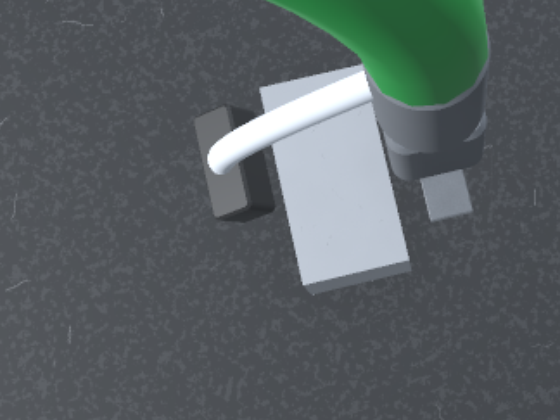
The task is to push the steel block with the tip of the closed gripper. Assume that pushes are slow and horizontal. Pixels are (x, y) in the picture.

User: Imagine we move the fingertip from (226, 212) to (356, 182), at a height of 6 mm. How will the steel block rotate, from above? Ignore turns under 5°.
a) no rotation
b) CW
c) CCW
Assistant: a
